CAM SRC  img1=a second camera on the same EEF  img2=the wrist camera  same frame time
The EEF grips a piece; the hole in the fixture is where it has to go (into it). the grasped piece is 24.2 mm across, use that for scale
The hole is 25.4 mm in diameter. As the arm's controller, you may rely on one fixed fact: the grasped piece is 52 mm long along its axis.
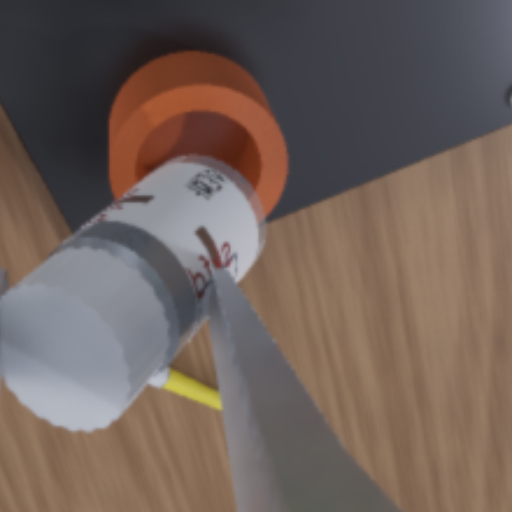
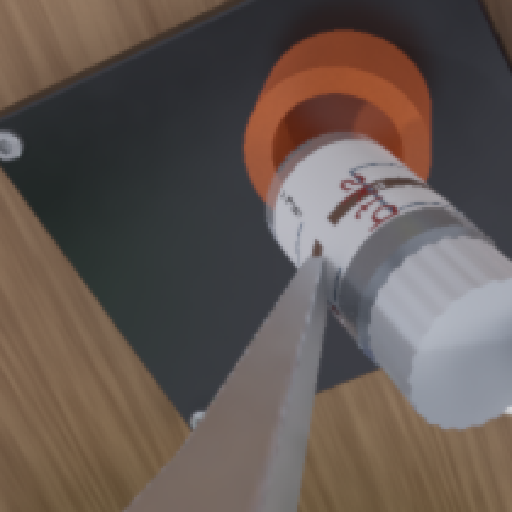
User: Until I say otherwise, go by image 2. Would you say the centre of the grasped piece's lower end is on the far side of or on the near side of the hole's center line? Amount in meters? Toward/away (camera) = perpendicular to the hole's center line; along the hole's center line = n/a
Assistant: 0.0009 m to the near side
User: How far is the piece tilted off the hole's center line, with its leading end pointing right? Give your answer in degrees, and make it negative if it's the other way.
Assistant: -29
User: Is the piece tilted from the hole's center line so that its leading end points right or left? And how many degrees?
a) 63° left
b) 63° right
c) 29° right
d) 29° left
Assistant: d
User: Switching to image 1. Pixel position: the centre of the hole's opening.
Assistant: (198, 169)
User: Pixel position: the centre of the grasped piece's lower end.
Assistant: (207, 213)
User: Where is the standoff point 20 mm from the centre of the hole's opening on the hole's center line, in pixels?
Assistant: (208, 215)
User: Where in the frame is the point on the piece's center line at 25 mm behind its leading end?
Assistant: (145, 273)
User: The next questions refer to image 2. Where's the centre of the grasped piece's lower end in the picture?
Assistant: (327, 191)
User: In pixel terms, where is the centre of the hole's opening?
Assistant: (337, 154)
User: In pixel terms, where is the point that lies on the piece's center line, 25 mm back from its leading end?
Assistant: (392, 258)
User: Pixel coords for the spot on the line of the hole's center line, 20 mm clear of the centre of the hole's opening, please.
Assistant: (327, 203)
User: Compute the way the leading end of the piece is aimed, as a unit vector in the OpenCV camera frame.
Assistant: [-0.49, -0.37, 0.79]
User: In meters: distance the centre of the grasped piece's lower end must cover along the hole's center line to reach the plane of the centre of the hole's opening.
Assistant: 0.0174 m
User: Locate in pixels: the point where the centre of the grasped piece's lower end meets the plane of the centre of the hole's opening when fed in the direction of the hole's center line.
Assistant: (336, 149)
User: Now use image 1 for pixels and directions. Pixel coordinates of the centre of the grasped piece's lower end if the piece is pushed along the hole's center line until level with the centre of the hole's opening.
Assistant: (198, 173)
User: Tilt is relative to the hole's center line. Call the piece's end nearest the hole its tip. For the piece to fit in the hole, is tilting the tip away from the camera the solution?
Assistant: No
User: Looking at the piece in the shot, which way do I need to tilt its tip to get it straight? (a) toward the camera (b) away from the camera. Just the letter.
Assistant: a
